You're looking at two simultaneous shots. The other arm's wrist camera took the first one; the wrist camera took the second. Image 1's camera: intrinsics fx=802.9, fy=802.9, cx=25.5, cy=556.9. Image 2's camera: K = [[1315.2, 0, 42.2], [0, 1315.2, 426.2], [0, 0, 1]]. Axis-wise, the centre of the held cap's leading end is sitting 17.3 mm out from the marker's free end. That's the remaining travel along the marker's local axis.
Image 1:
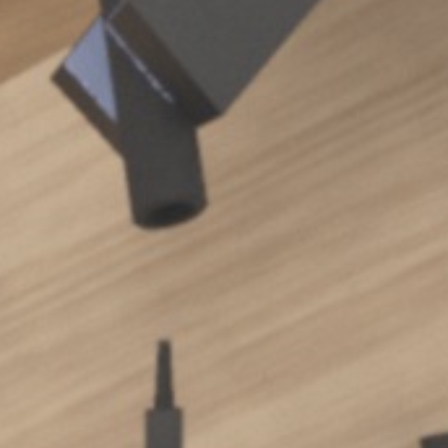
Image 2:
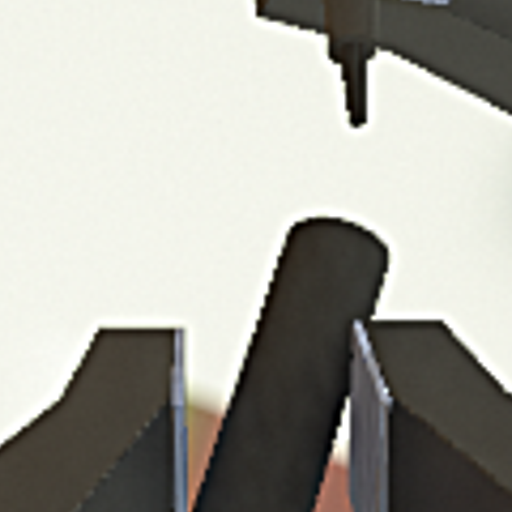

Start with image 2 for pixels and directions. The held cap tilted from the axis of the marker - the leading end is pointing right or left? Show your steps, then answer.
Leading end at [338, 245]
20 mm back along its center line: [283, 414]
If it were straight, that would be at [348, 421]
The difference has a component of 63.8 px left
At about 10.47 px/mm, that's 63.8 / 10.47 = 6.1 mm
Its rear end leans asin(6.1 / 20) = 18° that way, so its leading end points right
So: right

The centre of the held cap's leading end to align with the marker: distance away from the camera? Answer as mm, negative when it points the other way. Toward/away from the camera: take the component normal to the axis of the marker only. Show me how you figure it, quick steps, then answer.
Image 2: leading end at [338, 245], marker at [357, 122]
Image 1: leading end at [169, 214], marker at [164, 339]
Let g be the gap along the axis, d the offset away from image 2's camera, and s the offset to the right in image 2
s ≈ -2.6 mm
In image 2 it looks 12.2 mm out along the axis: 0.8 g + 0.61 d + 0.01 s = 12.2
In image 1 it looks 0.7 mm across the axis (right is positive): -0.85 d + 0.53 s = 0.7
Solving: g = 17.1 mm, d = -2.4 mm
So: 2.4

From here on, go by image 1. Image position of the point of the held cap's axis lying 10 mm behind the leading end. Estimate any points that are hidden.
[159, 146]

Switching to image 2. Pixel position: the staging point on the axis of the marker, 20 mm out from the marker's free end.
[367, 278]

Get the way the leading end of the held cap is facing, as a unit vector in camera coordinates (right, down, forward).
[0.35, -0.88, 0.34]

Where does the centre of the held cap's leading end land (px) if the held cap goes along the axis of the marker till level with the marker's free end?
[331, 110]

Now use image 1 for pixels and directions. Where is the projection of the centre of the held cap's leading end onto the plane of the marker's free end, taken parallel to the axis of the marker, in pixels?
[169, 338]
